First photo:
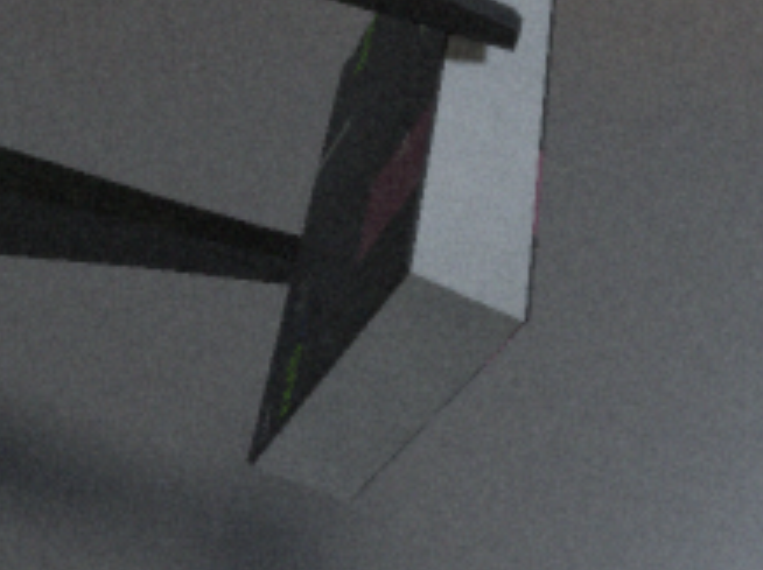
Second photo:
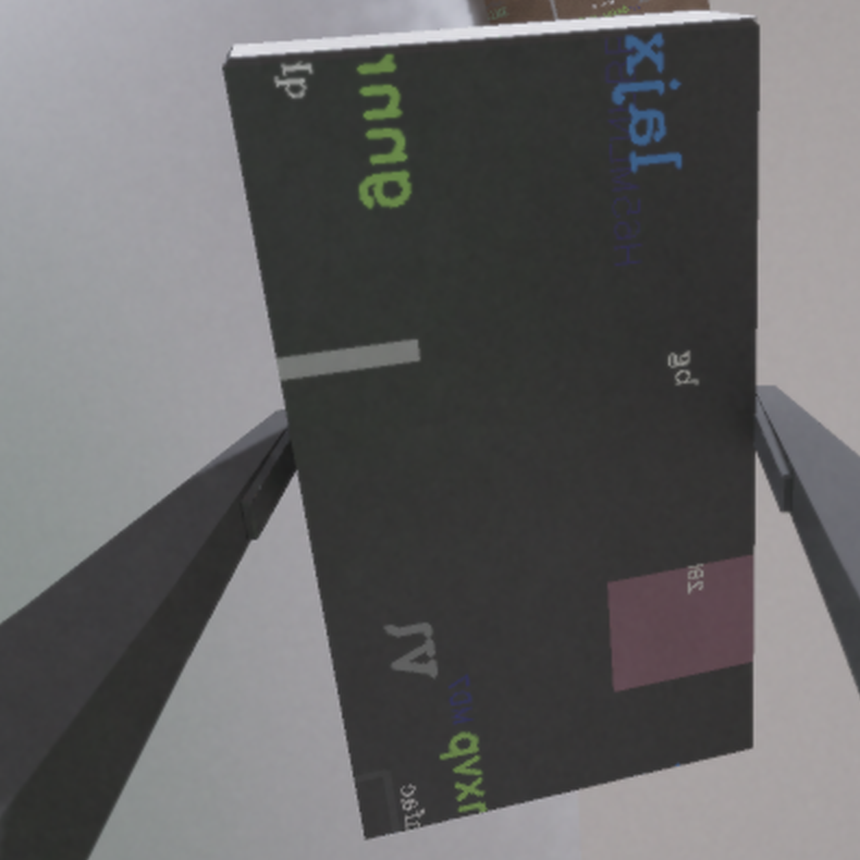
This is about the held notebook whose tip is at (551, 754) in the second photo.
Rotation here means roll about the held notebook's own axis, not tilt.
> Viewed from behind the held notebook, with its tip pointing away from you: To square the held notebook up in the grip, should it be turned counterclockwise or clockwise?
clockwise
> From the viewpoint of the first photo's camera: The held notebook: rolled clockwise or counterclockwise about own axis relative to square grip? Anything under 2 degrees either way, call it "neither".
clockwise
